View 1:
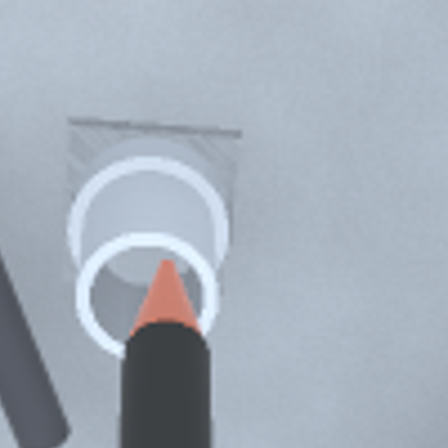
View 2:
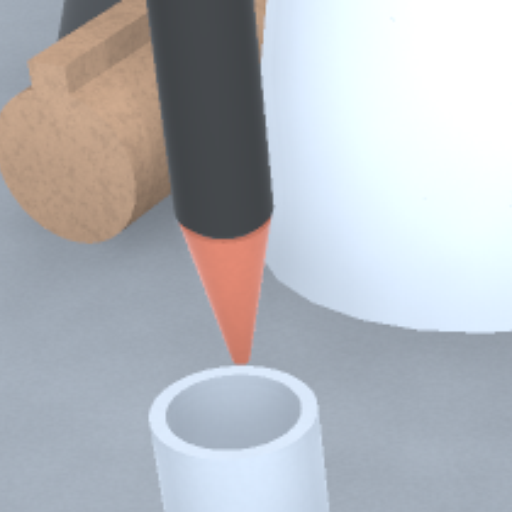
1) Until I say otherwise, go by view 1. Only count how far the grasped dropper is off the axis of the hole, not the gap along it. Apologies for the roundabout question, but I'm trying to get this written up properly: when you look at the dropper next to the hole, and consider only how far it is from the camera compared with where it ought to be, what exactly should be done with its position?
Move it farther from the camera

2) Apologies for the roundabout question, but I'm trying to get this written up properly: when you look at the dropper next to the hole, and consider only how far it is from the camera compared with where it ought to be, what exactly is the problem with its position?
It's too close to the camera

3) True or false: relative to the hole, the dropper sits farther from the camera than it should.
False

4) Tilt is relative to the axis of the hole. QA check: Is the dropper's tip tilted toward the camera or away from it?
The tip is tilted 7° toward the camera.

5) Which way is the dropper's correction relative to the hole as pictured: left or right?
Left

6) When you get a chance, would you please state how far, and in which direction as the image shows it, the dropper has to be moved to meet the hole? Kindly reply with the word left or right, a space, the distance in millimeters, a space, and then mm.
left 2.7 mm
